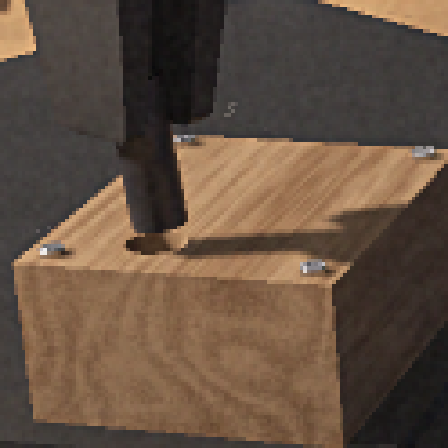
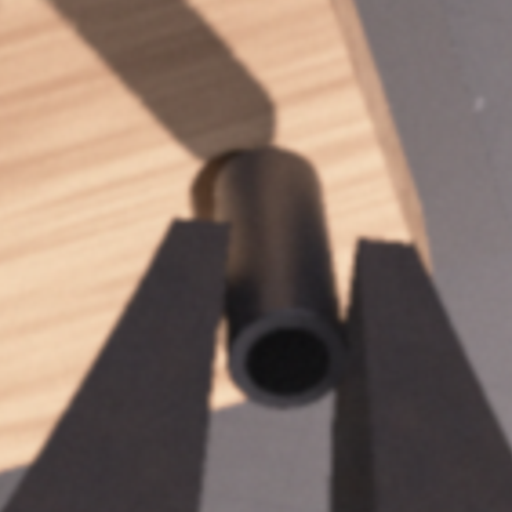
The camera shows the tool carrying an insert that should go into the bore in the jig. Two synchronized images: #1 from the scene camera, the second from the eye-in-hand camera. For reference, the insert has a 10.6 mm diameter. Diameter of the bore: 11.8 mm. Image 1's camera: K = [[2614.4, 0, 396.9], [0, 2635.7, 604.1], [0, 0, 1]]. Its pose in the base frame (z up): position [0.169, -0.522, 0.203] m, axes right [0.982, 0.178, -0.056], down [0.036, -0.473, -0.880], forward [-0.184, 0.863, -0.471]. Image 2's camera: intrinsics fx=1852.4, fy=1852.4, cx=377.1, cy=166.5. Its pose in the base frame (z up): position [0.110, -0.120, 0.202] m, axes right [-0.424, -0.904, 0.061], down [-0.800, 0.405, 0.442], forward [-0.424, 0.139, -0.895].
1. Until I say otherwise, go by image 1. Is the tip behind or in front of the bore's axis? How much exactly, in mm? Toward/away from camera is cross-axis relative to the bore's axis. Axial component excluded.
in front, 4 mm
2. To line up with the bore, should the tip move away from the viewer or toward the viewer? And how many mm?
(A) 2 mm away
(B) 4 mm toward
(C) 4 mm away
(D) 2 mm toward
C
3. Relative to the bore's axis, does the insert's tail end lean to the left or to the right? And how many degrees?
left, 5°
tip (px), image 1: [160, 223]
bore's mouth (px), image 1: [156, 242]
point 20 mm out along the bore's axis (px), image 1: [145, 138]
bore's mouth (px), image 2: [246, 200]
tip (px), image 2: [269, 192]
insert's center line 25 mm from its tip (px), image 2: [285, 341]
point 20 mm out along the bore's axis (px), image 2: [245, 301]
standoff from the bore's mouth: 5 mm
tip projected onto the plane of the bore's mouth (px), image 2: [268, 169]
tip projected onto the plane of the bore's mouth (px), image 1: [162, 250]
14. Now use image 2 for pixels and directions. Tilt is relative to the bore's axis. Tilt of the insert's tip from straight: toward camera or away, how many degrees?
Toward, 4°
